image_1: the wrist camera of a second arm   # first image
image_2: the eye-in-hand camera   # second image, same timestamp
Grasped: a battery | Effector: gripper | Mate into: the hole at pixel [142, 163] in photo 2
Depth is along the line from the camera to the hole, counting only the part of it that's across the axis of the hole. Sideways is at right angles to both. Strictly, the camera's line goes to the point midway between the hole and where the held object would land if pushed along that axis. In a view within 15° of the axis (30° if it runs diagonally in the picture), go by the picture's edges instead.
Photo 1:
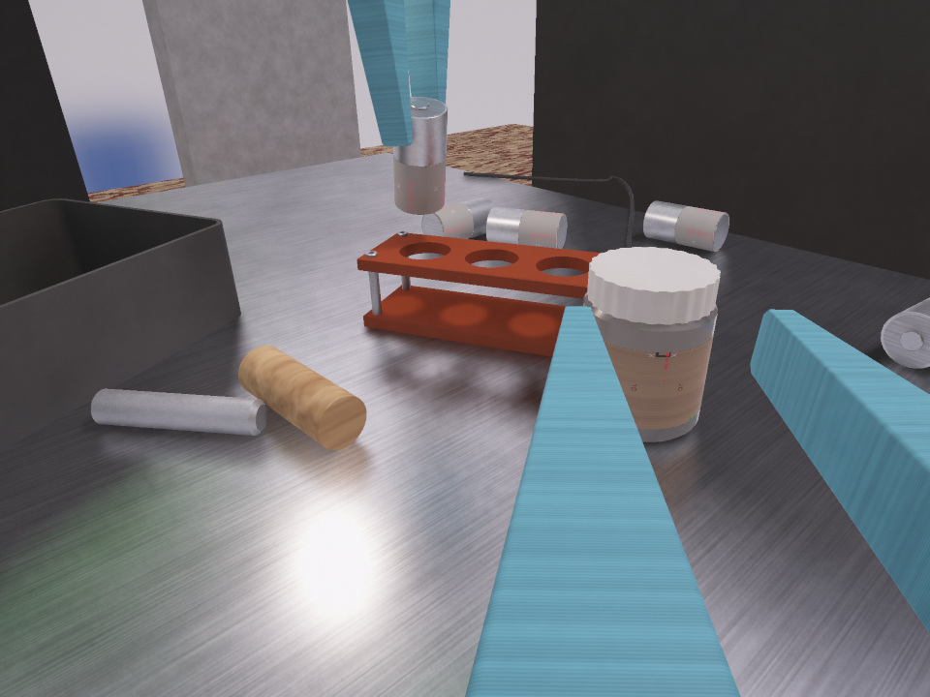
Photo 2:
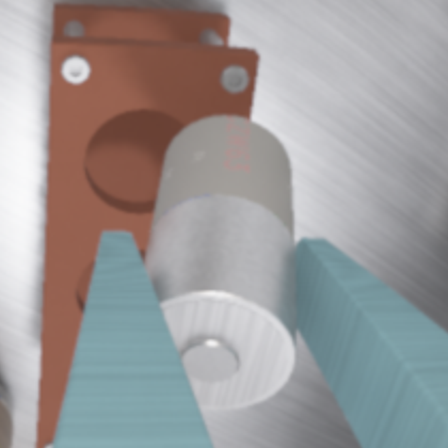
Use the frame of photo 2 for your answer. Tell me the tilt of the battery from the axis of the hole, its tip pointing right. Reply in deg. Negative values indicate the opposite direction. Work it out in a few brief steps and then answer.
Tip at (227, 171)
50 mm back along its center line: (210, 357)
If it were straight, that would be at (287, 324)
The difference has a component of 81.9 px left
At about 6.7 px/mm, that's 81.9 / 6.7 = 12.2 mm
Its tail end leans asin(12.2 / 50) = 14° that way, so its tip points right
Answer: 14
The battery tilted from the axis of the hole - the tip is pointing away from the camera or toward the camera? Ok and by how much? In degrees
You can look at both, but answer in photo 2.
Toward, 4 deg
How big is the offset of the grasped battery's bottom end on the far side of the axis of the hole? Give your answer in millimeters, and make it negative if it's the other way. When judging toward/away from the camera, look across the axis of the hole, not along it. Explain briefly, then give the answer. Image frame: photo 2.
Photo 2: tip at (227, 171), hole at (142, 163)
Photo 1: tip at (419, 202), hole at (425, 250)
Let g be the gap along the axis, d the offset away from photo 2's camera, and s the offset to the right in photo 2
s ≈ 17.2 mm
In photo 2 it looks 4.7 mm out along the axis: 0.44 g + 0.89 d - 0.1 s = 4.7
In photo 1 it looks 24.8 mm out along the axis: 0.95 g - 0.02 d + 0.33 s = 24.8
Solving: g = 20.1 mm, d = -2.7 mm
Answer: -2.7
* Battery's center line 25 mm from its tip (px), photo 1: (419, 157)
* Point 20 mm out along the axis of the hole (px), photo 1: (422, 212)
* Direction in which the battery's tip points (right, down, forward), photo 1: [-0.06, 0.74, 0.67]
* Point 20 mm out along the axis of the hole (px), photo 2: (150, 205)
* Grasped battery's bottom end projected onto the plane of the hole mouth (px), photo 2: (211, 131)
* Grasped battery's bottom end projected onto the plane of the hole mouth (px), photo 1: (421, 239)
